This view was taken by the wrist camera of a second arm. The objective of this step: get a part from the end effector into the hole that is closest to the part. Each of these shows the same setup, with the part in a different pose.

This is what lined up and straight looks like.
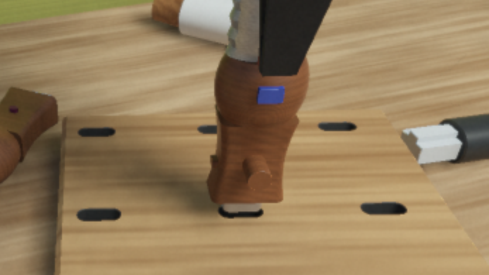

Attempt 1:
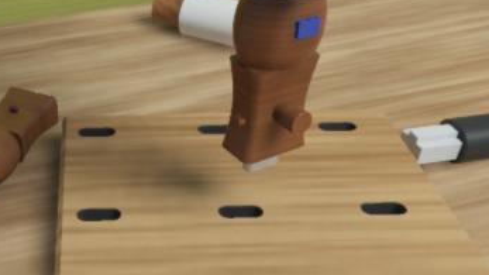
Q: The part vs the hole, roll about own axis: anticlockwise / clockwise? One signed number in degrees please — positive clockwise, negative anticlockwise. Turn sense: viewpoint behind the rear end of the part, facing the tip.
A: -26
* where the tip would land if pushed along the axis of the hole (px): (251, 212)

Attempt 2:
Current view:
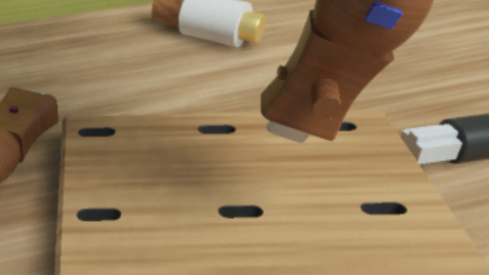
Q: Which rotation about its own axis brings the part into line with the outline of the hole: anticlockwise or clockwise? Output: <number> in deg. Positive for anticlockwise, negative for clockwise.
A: 11
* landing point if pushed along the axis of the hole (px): (270, 211)

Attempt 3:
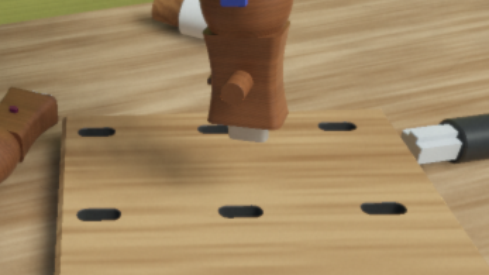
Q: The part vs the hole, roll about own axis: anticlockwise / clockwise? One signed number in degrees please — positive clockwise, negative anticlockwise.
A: 28
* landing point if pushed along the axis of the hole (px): (239, 197)

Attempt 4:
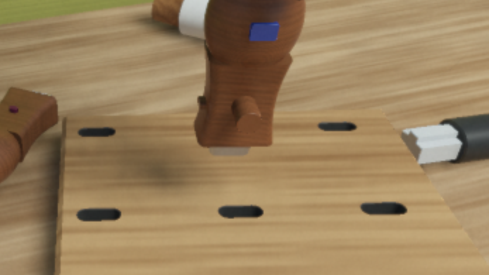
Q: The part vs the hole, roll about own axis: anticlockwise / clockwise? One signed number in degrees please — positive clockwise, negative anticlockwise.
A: -1
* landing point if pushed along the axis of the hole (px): (222, 202)

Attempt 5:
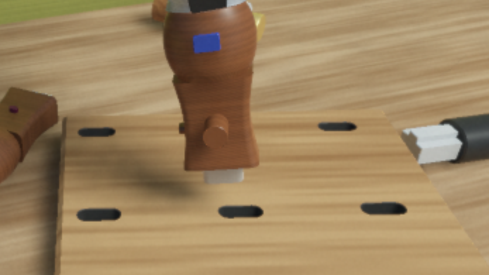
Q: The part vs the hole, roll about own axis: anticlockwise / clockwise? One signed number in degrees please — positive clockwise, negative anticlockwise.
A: 11
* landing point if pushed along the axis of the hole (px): (219, 212)

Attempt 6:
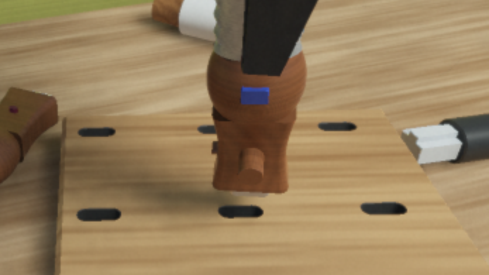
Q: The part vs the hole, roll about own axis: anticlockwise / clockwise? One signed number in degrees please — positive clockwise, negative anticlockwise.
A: 13
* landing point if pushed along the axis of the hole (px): (246, 211)
